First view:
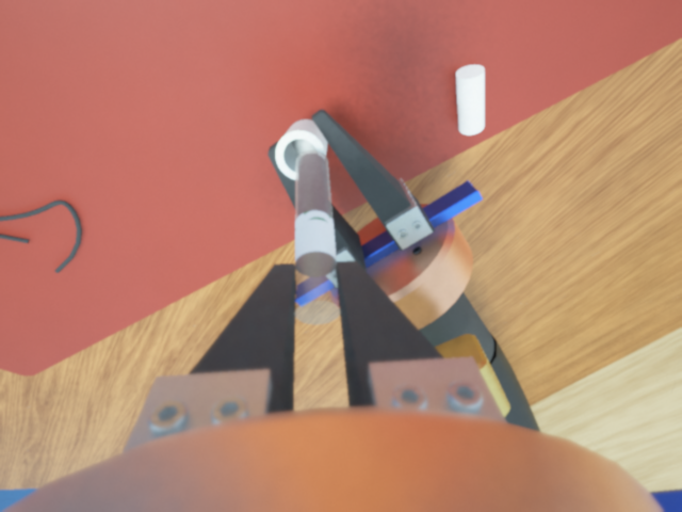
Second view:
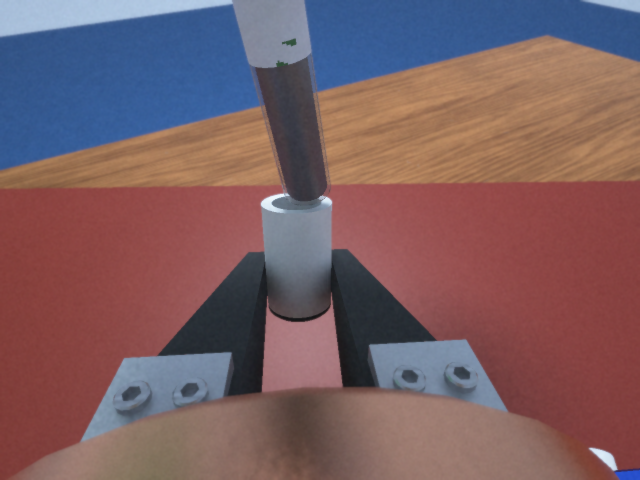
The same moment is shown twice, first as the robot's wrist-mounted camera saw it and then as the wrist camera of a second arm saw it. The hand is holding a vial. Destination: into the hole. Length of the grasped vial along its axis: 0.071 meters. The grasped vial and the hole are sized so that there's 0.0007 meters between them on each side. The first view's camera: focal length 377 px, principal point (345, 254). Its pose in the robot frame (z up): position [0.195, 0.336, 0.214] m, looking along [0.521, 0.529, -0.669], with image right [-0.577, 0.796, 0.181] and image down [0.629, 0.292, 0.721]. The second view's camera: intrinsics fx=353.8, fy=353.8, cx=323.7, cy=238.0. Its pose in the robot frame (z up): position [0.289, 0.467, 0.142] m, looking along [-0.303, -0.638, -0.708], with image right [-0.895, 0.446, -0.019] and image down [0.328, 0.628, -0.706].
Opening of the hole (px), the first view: (300, 156)
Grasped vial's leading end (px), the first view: (311, 162)
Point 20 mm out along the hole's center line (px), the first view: (295, 168)
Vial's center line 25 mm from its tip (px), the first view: (313, 204)
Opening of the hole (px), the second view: (296, 202)
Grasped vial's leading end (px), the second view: (308, 192)
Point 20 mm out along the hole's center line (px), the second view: (294, 130)
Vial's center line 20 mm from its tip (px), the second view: (294, 124)
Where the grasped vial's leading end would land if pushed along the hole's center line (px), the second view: (308, 206)
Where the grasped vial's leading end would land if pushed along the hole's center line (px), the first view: (312, 159)
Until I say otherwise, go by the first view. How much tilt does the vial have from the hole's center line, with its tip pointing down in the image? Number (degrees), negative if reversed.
-23
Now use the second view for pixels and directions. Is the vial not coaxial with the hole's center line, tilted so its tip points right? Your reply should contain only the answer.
Yes
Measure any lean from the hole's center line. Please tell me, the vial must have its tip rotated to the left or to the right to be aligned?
To the left.
